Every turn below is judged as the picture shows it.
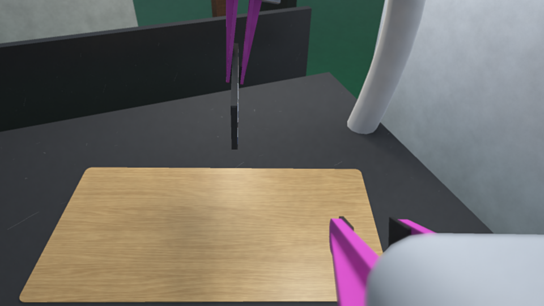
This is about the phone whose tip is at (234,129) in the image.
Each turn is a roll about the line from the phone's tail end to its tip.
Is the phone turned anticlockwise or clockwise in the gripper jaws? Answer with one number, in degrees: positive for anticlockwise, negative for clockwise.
7
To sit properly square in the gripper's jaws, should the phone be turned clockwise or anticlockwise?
clockwise
